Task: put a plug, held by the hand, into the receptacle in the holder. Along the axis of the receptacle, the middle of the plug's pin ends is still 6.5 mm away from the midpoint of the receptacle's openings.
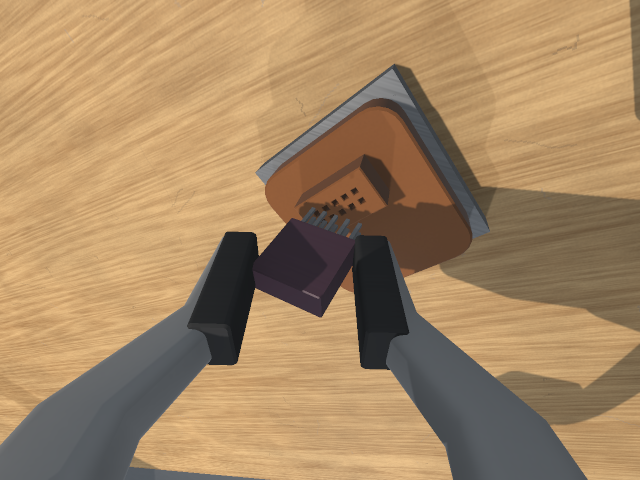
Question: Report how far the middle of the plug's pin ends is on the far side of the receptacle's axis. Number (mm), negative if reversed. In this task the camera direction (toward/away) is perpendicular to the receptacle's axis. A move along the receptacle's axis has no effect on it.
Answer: 0

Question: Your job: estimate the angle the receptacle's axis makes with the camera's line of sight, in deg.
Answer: 31

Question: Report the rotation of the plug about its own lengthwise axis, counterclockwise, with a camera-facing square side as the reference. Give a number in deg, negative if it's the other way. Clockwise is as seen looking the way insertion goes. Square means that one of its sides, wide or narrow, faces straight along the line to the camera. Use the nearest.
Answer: 24

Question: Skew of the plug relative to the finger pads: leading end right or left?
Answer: Right

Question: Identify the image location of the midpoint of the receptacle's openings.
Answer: (338, 207)

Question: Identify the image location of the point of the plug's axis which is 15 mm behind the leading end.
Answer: (310, 257)

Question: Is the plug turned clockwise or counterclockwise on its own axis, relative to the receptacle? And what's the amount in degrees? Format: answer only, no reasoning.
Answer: 41° clockwise

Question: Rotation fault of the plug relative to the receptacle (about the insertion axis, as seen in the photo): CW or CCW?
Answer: CW

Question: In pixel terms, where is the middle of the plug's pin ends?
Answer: (336, 221)

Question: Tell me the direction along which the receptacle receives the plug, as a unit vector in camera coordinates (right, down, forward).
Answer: [0.23, -0.56, 0.79]

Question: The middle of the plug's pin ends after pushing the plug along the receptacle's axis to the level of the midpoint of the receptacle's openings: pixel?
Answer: (340, 209)

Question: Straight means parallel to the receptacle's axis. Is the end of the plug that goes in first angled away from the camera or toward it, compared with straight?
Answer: toward

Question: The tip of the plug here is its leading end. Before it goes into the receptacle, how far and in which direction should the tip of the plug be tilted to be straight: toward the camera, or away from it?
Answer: 14° away from the camera

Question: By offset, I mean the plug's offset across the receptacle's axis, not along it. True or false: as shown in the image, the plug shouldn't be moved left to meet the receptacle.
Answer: False

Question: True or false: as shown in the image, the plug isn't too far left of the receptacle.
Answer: True
